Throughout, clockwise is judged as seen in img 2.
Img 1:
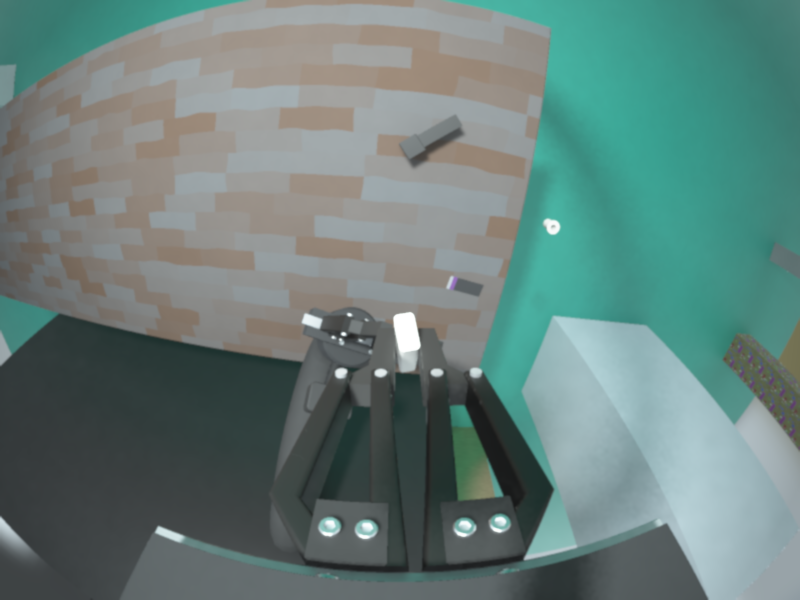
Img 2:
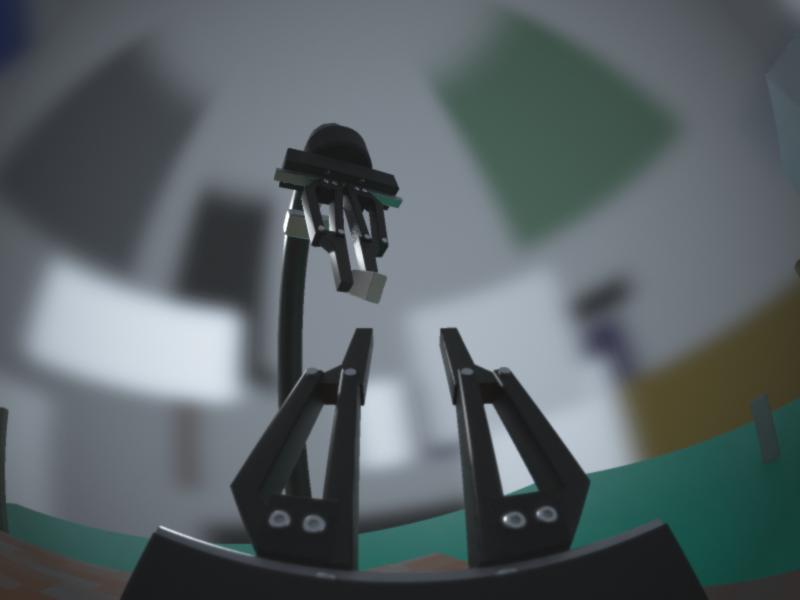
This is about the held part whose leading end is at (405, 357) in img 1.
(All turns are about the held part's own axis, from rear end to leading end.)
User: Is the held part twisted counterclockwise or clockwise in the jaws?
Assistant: clockwise
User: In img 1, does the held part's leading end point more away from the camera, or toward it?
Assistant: away
